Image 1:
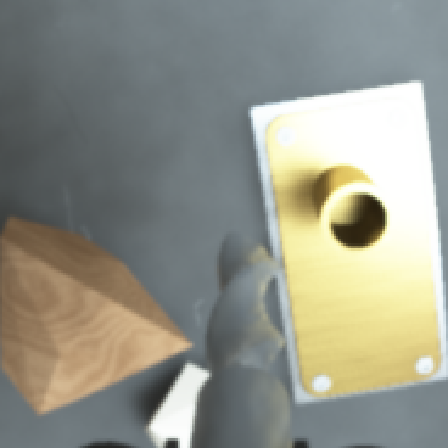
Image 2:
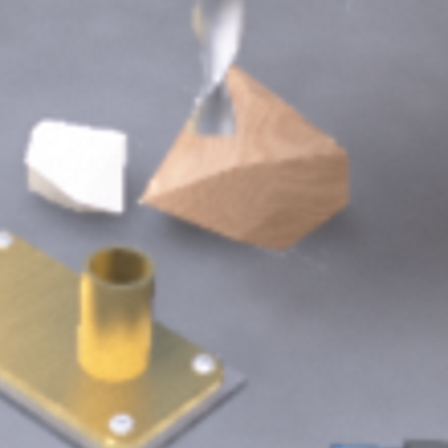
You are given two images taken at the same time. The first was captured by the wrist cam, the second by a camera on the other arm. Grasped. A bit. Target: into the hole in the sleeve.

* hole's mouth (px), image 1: x=358, y=220
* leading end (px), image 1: x=249, y=253
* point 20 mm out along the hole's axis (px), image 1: x=372, y=244
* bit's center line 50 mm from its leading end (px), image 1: x=243, y=391
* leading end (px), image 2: x=211, y=132
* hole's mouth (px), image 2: x=119, y=266
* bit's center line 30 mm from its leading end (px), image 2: x=217, y=14
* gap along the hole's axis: 29.5 mm
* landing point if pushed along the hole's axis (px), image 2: x=201, y=233
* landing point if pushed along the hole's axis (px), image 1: x=249, y=216
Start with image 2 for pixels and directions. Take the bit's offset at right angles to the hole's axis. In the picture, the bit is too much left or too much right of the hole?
Too much right
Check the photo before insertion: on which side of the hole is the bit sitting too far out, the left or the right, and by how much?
The right, 19.0 mm
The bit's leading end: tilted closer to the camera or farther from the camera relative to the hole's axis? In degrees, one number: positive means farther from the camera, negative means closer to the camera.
-4
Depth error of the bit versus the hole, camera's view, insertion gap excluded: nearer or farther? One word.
farther
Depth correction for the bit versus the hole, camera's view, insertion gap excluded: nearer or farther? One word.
nearer
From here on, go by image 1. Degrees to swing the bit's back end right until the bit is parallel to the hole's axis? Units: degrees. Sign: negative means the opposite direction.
+1
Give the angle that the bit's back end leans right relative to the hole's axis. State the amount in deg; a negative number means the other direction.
-1
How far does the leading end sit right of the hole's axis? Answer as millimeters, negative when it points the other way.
-24.8
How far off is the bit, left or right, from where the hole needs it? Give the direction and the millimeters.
24.8 mm left
